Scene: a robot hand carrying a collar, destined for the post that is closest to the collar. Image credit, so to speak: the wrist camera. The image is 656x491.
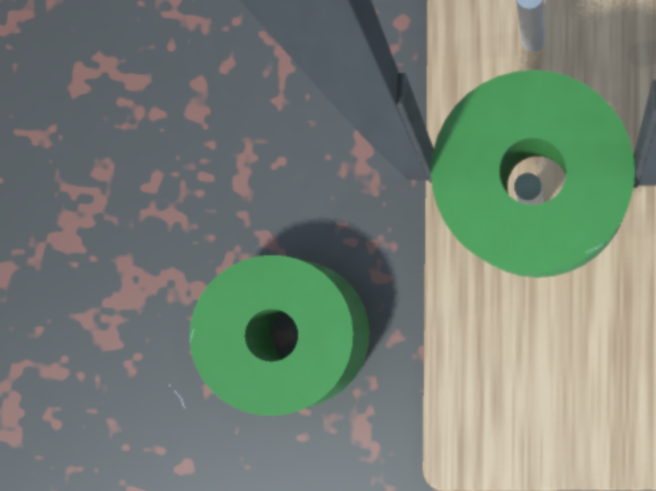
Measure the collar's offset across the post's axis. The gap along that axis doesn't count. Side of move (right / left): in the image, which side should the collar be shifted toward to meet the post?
Left
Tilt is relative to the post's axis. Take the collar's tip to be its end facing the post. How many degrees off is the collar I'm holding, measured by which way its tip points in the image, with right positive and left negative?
2°
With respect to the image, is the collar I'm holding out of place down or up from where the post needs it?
down
